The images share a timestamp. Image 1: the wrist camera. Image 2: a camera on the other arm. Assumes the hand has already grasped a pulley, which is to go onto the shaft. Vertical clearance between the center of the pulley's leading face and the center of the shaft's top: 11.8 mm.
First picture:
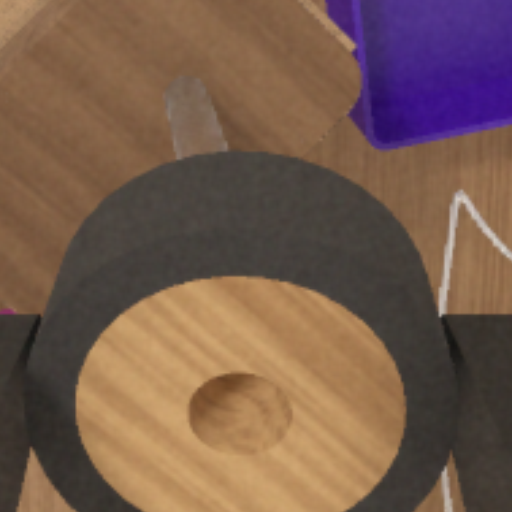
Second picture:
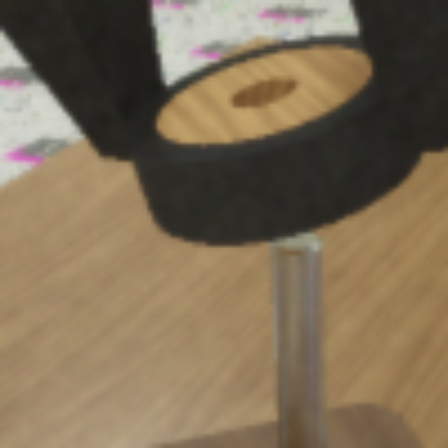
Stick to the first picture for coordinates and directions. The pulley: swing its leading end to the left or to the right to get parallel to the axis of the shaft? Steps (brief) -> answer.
Leading end at [242, 311]
10 mm back along its center line: [240, 382]
If it were straight, that would be at [259, 370]
The difference has a component of 21.0 px to the left
At about 9.49 px/mm, that's 21.0 / 9.49 = 2.2 mm
Its tail end leans asin(2.2 / 10) = 13° that way, so its leading end points to the right
Answer: Left
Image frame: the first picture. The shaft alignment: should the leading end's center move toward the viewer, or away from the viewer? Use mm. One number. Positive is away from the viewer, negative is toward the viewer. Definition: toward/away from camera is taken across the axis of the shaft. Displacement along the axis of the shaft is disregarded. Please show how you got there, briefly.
The first picture: leading end at [242, 311], shaft at [229, 245]
The second picture: leading end at [287, 175], shaft at [296, 239]
Let g be the gap along the axis, d the offset away from the first picture's camera, and s the offset to the right in the first picture
s ≈ -0.7 mm
In the first picture it looks 7.4 mm out along the axis: 0.53 g + 0.85 d = 7.4
In the second picture it looks 10.1 mm out along the axis: 0.9 g - 0.42 d - 0.09 s = 10.1
Solving: g = 11.8 mm, d = 1.4 mm
Answer: -1.4
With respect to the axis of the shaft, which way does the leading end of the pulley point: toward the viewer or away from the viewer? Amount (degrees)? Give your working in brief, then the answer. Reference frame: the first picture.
Leading end at [242, 311]
10 mm back along its center line: [240, 382]
If it were straight, that would be at [259, 370]
The difference has a component of 6.2 px away from the viewer
At about 8.24 px/mm, that's 6.2 / 8.24 = 0.8 mm
Its tail end leans asin(0.8 / 10) = 5° that way, so its leading end points toward the viewer
Answer: 5° toward
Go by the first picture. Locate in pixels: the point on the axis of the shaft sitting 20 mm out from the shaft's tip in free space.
[259, 346]
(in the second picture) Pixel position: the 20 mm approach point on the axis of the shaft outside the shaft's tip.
[292, 122]
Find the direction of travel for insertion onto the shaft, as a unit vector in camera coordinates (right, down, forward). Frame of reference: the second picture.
[0.02, 0.87, 0.49]
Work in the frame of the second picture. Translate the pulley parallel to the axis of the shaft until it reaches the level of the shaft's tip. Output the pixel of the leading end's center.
[290, 242]
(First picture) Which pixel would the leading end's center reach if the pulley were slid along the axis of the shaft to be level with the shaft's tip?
[227, 256]
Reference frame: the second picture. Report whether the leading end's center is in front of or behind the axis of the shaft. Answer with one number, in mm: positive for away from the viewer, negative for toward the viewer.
-1.2
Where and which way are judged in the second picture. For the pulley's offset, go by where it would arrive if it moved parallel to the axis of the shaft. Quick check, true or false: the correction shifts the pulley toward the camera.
False
